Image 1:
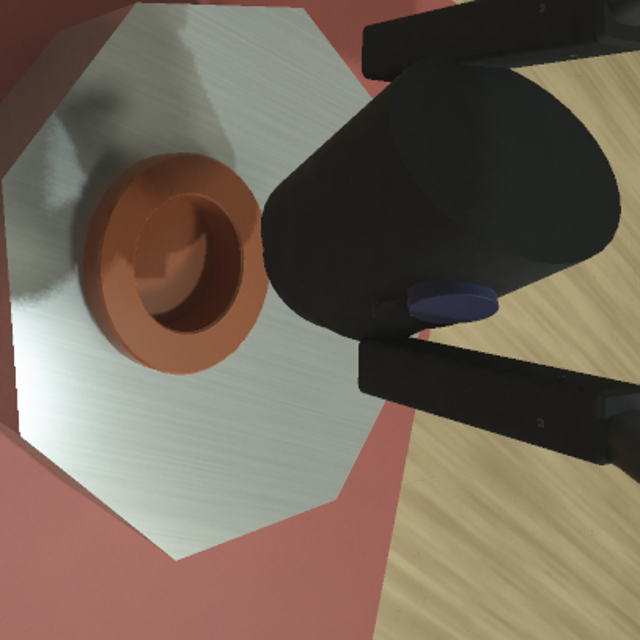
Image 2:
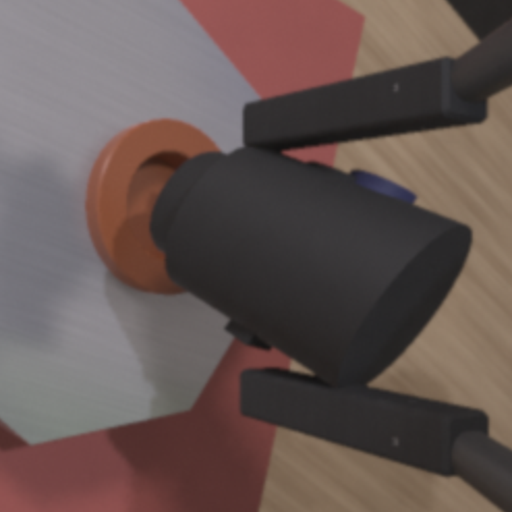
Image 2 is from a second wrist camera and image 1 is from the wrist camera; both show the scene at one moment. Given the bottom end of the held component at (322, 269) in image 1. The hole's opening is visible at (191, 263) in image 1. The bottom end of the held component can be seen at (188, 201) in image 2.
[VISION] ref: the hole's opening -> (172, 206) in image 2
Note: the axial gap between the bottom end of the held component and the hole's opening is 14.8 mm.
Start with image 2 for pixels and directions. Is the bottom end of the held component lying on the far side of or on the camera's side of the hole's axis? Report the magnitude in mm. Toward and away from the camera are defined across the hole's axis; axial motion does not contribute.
Camera's side, 10 mm

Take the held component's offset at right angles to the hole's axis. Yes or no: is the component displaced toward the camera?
Yes

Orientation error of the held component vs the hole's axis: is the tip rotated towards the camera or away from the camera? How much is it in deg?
Towards, 12.1°

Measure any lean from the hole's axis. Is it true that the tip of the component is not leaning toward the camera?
No
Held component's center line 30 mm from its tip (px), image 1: (487, 161)

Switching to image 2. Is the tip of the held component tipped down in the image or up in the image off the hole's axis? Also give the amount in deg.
Up, 29.1°

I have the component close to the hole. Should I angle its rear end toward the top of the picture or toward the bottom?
Top
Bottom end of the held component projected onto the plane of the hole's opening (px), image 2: (128, 206)
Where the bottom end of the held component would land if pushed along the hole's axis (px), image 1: (241, 259)
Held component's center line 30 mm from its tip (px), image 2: (386, 303)
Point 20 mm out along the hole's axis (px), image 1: (300, 279)
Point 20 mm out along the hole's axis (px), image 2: (264, 199)

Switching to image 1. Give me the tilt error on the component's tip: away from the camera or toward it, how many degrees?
Away from the camera, 18.5°

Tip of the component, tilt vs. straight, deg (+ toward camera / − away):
-18.5°
